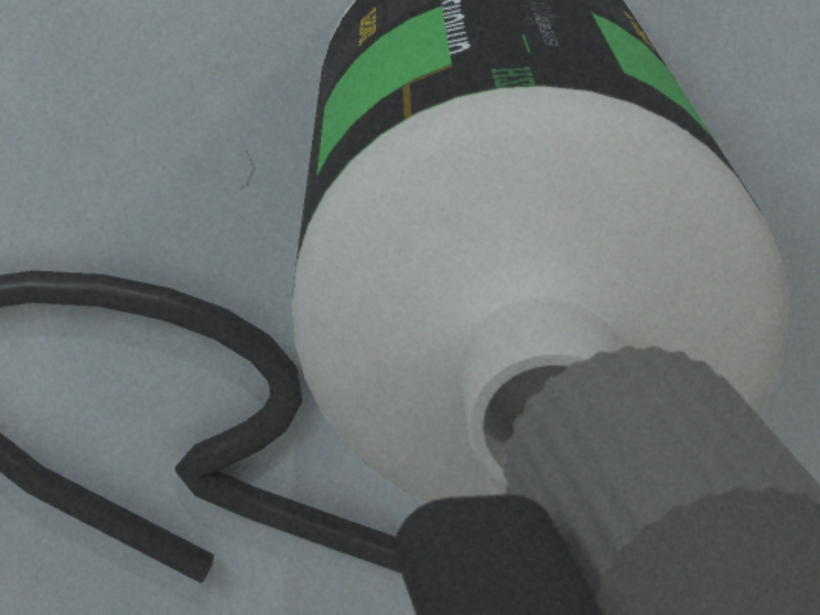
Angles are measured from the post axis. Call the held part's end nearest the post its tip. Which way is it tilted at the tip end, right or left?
left

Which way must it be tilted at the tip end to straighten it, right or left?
right

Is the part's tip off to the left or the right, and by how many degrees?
The left, 12°

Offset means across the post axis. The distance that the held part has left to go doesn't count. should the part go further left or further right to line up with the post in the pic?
further left

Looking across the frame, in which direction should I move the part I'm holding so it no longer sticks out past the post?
To the left.

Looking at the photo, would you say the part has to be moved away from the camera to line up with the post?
Yes

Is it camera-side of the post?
Yes.
